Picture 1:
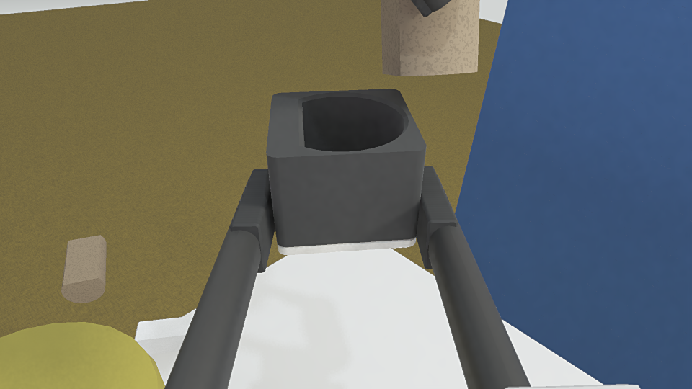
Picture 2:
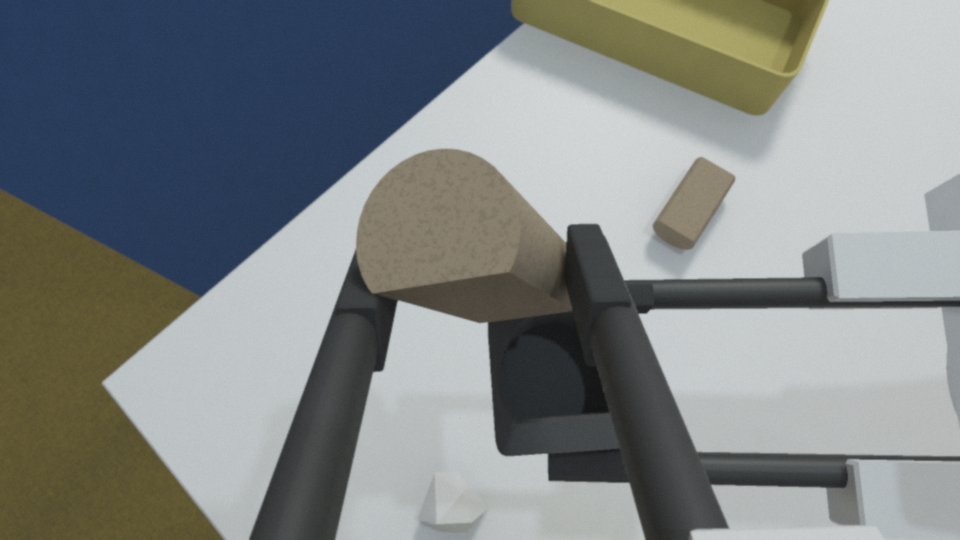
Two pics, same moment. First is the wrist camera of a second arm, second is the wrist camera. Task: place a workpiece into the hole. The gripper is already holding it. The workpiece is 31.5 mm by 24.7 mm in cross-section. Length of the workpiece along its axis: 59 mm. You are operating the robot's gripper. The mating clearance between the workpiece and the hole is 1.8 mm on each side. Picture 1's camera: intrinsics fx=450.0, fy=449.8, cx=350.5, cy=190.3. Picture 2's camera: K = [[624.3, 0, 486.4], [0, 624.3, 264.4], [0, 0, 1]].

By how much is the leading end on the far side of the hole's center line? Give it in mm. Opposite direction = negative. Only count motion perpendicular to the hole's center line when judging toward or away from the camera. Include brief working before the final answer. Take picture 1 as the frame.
Leading end at (421, 73), hole at (341, 118)
Gap along the axis ≈ 8.3 mm
Pushed straight in, it lands at (418, 100)
Its miss has a component of 20.6 px away from the camera
Scale that way ≈ 1.45 px/mm
Offset = 20.6 / 1.45 = 14.2 mm
Final answer: 14.2
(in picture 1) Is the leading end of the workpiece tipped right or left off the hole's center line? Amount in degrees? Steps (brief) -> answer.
Leading end at (421, 73)
10 mm back along its center line: (421, 37)
If it were straight, that would be at (424, 38)
The difference has a component of 2.5 px left
At about 3.59 px/mm, that's 2.5 / 3.59 = 0.7 mm
Its back end leans asin(0.7 / 10) = 4° that way, so its leading end points right
Final answer: Right, 4°
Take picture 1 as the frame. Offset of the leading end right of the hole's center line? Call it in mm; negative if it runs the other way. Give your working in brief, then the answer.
Leading end at (421, 73), hole at (341, 118)
Gap along the axis ≈ 8.3 mm
Pushed straight in, it lands at (418, 100)
Its miss has a component of 76.1 px right
Scale that way ≈ 3.47 px/mm
Offset = 76.1 / 3.47 = 21.9 mm
Final answer: 21.9
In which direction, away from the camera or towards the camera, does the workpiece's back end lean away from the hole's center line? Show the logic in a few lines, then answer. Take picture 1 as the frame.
Leading end at (421, 73)
10 mm back along its center line: (421, 37)
If it were straight, that would be at (424, 38)
The difference has a component of 3.3 px away from the camera
At about 1.05 px/mm, that's 3.3 / 1.05 = 3.1 mm
Its back end leans asin(3.1 / 10) = 18° that way, so its leading end points towards the camera
Final answer: Away
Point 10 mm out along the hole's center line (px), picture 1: (341, 83)
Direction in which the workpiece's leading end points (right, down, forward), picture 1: [0.04, 0.96, 0.28]
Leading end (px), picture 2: (522, 283)
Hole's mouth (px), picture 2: (565, 375)
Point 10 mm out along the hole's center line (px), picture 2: (570, 372)
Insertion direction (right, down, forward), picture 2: [0.00, 0.23, 0.97]
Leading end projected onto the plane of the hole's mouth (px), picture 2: (520, 289)
